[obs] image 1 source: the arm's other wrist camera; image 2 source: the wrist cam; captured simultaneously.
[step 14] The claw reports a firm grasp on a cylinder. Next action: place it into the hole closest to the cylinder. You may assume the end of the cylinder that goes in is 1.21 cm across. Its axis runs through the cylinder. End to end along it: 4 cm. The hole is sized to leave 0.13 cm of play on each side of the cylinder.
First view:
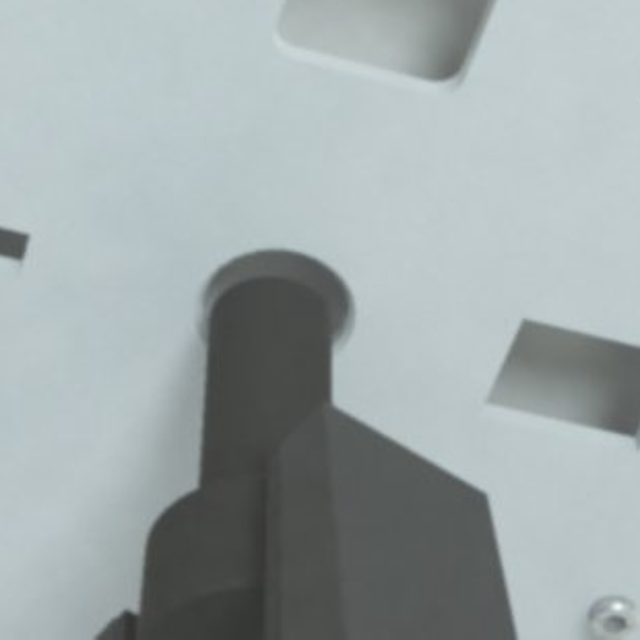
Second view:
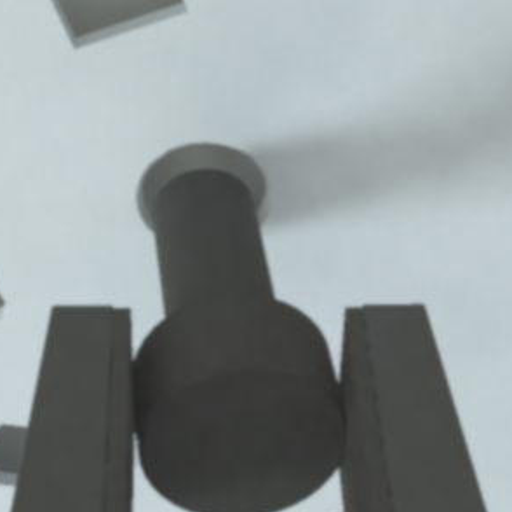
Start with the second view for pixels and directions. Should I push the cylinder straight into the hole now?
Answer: Not yet. Tilt the cylinder's rear end 5 degrees to the left and 3 degrees further from the camera, pivoting on its tip. Then guide it straight in.
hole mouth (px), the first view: (275, 314)
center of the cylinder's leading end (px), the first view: (270, 322)
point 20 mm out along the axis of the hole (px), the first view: (273, 452)
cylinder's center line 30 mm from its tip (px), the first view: (264, 568)
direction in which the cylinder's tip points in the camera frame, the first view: [0.01, -0.59, 0.81]
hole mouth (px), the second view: (204, 198)
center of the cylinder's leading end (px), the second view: (203, 212)
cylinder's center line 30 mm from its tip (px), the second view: (232, 381)
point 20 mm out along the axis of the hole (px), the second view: (207, 310)
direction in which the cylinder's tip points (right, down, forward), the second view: [-0.07, -0.60, 0.80]
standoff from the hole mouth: 1.9 mm
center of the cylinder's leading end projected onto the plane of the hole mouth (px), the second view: (203, 202)
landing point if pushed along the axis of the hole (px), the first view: (270, 310)
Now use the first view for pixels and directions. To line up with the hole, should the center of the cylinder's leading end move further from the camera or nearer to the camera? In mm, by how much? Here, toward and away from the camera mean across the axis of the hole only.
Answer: further, 0.5 mm
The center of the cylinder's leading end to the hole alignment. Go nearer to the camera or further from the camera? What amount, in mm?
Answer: further, 0.5 mm
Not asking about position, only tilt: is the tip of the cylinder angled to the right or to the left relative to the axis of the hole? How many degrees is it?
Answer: 0 degrees
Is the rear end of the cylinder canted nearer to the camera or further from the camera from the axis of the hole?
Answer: further
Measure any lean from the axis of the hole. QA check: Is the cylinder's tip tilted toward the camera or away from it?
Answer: The tip is tilted 6° toward the camera.
